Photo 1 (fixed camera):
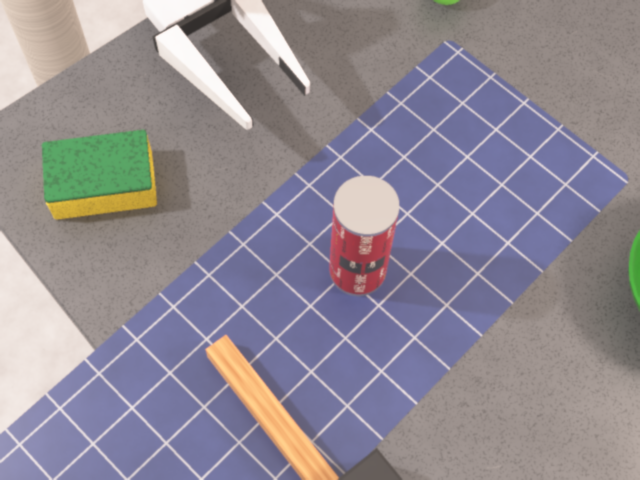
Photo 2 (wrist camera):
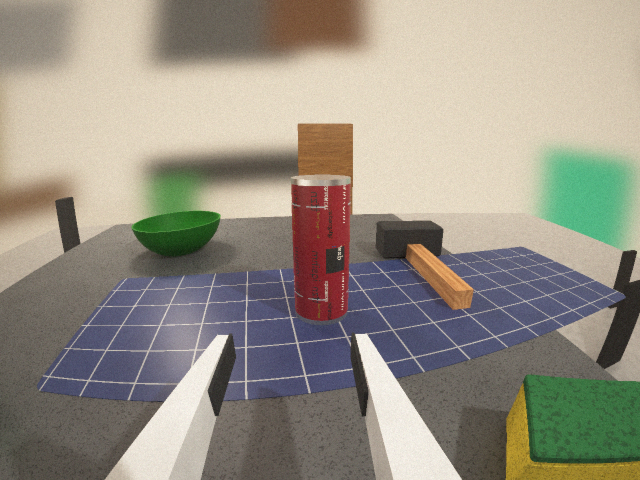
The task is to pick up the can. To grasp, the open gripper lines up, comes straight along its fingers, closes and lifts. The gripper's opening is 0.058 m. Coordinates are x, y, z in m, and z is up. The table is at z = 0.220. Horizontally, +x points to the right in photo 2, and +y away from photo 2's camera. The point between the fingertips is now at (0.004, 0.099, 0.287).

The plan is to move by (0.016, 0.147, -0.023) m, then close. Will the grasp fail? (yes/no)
no

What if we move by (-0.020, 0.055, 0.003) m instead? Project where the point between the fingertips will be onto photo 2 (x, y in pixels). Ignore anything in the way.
(267, 291)

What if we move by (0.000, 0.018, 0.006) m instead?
(294, 317)

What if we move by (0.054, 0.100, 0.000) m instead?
(371, 269)

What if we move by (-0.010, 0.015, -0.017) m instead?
(278, 354)

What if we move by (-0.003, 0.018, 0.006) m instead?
(287, 317)

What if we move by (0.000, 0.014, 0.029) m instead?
(291, 281)

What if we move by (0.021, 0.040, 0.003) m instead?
(332, 302)

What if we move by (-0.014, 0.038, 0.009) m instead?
(273, 296)
